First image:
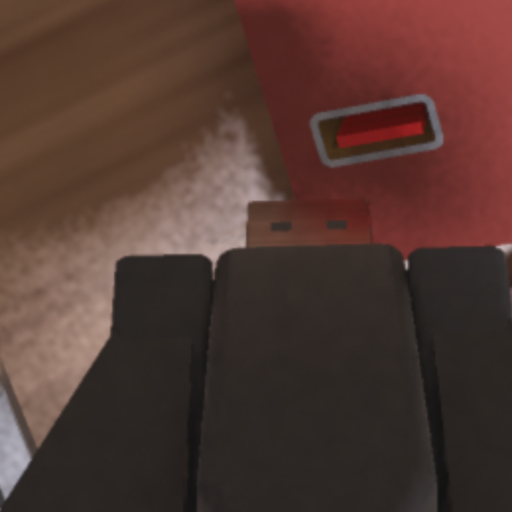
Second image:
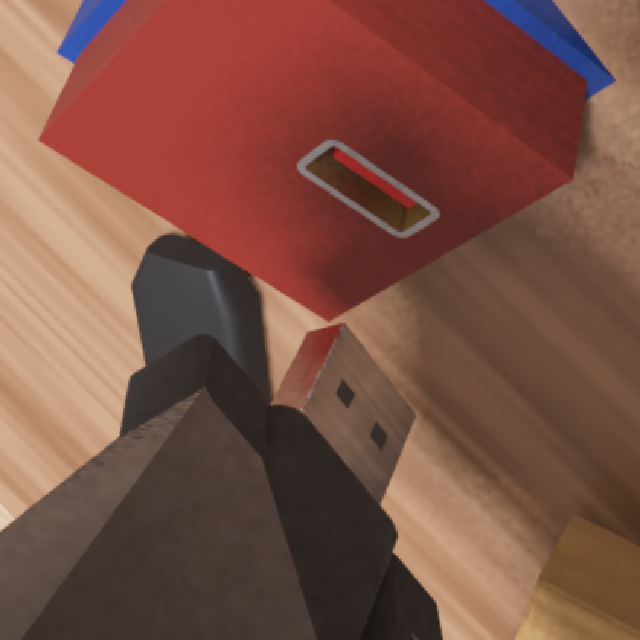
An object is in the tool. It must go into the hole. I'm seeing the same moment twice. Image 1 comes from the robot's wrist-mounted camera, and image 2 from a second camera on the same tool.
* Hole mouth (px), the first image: [376, 130]
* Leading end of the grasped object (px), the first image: [308, 219]
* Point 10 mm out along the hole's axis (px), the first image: [362, 171]
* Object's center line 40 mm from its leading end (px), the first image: [316, 466]
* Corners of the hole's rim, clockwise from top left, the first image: [316, 120], [425, 100], [436, 141], [328, 160]
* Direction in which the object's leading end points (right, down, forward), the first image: [0.00, -0.30, 0.96]
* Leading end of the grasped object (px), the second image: [362, 372]
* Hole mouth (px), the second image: [368, 190]
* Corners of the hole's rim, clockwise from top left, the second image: [303, 167], [333, 144], [433, 212], [400, 233]
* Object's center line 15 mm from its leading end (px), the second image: [304, 502]
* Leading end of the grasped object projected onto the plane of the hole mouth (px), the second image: [400, 212]
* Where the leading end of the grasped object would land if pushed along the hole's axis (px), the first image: [340, 137]

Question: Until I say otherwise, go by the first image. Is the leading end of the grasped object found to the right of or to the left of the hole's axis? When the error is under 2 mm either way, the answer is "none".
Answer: Left

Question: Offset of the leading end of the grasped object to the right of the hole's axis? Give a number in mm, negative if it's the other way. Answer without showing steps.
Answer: -3

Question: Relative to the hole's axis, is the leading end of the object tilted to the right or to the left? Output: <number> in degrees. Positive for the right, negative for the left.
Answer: -11

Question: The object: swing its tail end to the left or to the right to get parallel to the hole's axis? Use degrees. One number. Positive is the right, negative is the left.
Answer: -11

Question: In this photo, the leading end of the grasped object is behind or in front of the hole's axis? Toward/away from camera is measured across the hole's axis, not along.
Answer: Behind

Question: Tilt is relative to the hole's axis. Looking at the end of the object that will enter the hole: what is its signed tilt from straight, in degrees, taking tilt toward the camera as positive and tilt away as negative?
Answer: -4°

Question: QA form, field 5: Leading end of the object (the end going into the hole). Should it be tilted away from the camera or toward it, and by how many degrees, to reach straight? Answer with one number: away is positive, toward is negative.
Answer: -4°

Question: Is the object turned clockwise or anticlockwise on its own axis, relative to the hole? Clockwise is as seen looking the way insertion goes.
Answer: Clockwise

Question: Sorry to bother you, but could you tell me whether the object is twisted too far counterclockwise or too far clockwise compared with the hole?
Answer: Clockwise

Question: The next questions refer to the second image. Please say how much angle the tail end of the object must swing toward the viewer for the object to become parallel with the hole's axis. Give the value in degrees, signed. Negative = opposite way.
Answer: -8

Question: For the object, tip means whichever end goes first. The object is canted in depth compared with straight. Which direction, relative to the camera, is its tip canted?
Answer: Away from the camera

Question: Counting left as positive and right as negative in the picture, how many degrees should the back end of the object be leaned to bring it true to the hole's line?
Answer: -8°

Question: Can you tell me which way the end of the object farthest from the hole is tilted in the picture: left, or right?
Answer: Left
